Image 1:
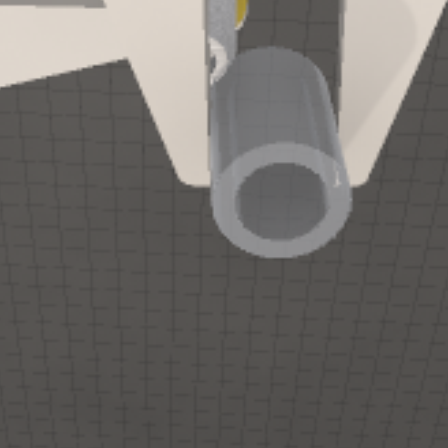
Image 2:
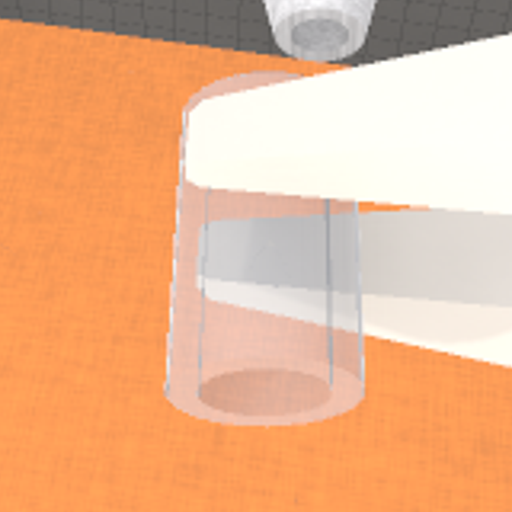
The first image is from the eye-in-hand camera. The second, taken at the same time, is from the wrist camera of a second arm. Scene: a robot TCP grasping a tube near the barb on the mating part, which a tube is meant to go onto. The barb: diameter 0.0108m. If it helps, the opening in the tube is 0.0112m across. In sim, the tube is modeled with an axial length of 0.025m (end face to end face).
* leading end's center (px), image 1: [268, 99]
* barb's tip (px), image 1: [196, 61]
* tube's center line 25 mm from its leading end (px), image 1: [281, 200]
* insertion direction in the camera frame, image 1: [0.00, -0.56, 0.83]
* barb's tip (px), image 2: [320, 35]
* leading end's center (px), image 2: [269, 115]
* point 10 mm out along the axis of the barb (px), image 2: [320, 131]
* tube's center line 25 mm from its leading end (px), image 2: [265, 387]
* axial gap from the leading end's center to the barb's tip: 2.4 mm
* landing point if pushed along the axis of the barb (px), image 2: [269, 94]
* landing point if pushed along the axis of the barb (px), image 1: [268, 91]
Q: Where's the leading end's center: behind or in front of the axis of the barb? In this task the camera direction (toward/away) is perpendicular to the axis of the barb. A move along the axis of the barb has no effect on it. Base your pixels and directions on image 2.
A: behind
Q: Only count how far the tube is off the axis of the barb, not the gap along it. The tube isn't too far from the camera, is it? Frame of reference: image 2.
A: Yes, it is.
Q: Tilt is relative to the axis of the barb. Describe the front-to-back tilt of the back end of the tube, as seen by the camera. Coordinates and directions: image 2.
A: Leaning away from the camera
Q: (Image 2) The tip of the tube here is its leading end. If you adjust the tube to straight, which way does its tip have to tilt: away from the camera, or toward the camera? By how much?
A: Away from the camera, 2 degrees
